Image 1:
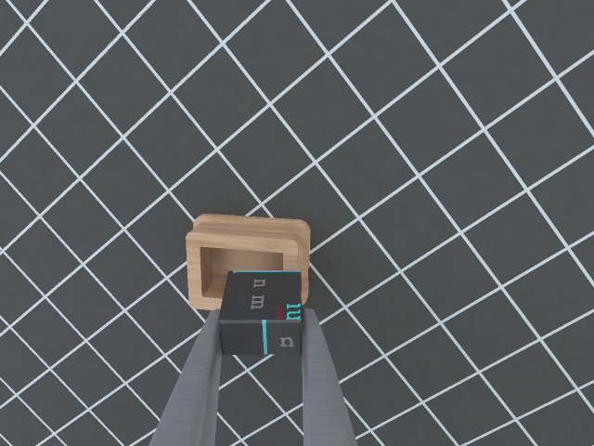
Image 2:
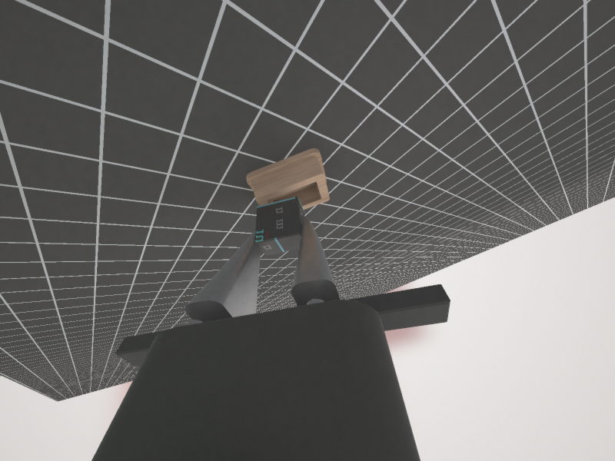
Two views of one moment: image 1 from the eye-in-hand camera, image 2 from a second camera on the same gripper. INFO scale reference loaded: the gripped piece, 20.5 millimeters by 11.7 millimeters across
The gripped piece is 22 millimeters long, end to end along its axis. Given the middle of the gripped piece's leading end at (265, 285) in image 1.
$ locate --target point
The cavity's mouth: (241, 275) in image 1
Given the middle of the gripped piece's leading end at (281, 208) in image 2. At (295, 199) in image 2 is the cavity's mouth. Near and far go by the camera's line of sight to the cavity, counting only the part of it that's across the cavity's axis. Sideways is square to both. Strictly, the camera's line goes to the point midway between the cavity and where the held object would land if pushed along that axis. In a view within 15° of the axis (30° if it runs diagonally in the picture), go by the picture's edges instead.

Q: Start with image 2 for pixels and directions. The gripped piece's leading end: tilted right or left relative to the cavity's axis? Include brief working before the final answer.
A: Leading end at (281, 208)
20 mm back along its center line: (282, 242)
If it were straight, that would be at (291, 244)
The difference has a component of 8.1 px left
At about 2.23 px/mm, that's 8.1 / 2.23 = 3.6 mm
Its rear end leans asin(3.6 / 20) = 10° that way, so its leading end points right
=> right

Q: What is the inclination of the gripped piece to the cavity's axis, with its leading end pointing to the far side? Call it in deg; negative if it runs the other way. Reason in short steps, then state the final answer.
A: Leading end at (281, 208)
20 mm back along its center line: (282, 242)
If it were straight, that would be at (291, 244)
The difference has a component of 3.6 px to the near side
At about 0.88 px/mm, that's 3.6 / 0.88 = 4.1 mm
Its rear end leans asin(4.1 / 20) = 12° that way, so its leading end points to the far side
=> 12

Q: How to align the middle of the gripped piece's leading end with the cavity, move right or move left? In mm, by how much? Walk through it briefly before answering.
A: Leading end at (281, 208), cavity at (295, 199)
Gap along the axis ≈ 2.8 mm
Pushed straight in, it lands at (279, 203)
Its miss has a component of 16.2 px left
Scale that way ≈ 2.01 px/mm
Offset = 16.2 / 2.01 = 8.1 mm
=> right, 8.1 mm
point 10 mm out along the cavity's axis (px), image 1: (231, 289)
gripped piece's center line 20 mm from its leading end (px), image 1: (261, 334)
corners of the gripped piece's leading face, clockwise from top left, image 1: (230, 271), (298, 270), (298, 299), (233, 300)
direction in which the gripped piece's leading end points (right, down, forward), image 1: [-0.01, -0.50, 0.87]
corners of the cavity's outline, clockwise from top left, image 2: (266, 200), (316, 181), (321, 198), (277, 215)
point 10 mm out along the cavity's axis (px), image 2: (301, 216)
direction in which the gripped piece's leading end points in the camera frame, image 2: [-0.08, -0.81, 0.59]
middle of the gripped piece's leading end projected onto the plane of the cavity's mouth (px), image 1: (267, 281)

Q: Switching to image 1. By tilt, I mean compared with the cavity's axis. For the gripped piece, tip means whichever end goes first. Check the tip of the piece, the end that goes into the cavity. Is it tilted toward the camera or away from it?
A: Toward the camera

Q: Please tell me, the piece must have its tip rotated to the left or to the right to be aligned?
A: To the right.

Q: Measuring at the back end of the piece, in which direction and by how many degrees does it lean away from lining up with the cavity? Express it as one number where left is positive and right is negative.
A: -14°
